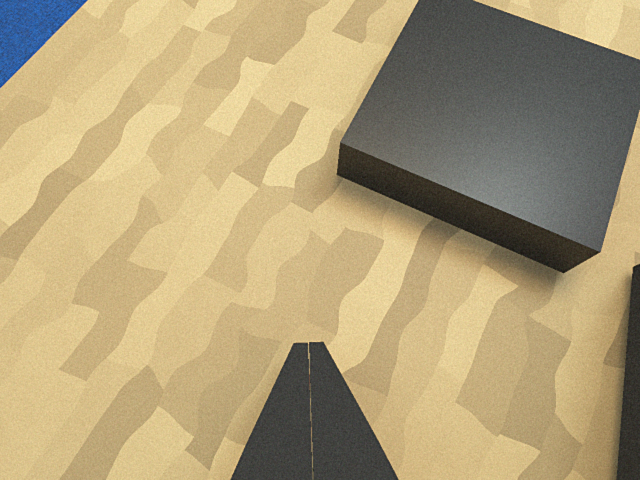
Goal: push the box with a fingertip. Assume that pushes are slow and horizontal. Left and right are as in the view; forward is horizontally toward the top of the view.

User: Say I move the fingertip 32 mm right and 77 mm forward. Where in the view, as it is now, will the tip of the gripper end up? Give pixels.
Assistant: [402, 128]

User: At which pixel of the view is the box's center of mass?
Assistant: [491, 120]

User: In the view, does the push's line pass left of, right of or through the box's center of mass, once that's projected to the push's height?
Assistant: Left of it

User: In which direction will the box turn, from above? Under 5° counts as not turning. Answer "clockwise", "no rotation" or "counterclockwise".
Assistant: clockwise
